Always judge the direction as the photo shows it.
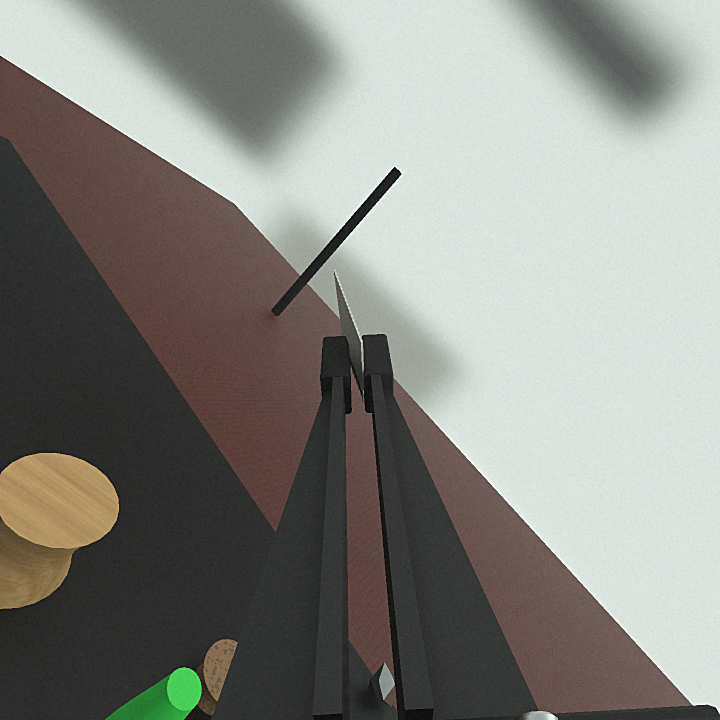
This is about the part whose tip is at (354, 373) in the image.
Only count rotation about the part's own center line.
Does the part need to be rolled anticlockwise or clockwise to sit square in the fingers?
Clockwise
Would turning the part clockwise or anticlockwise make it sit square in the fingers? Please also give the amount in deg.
Clockwise, 16 degrees
